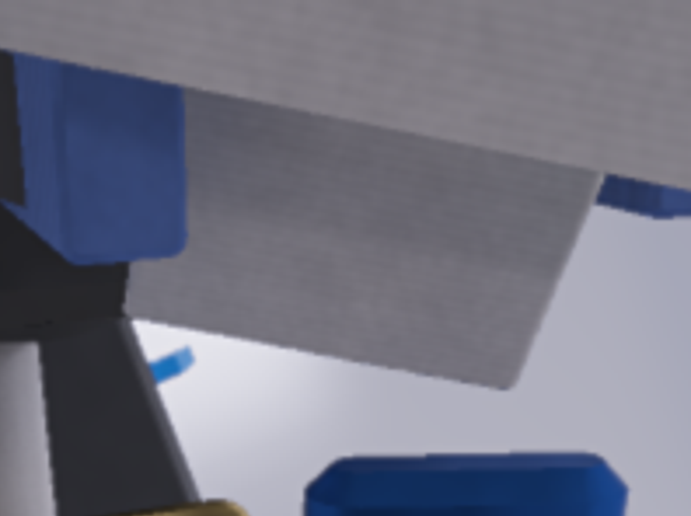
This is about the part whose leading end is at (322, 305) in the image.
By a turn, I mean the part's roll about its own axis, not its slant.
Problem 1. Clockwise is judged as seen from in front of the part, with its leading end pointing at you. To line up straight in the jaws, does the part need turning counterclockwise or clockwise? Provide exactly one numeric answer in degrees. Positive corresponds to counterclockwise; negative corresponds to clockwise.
-18

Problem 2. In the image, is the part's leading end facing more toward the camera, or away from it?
away

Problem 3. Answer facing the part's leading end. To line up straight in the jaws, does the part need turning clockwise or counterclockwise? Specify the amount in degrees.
clockwise, 18°
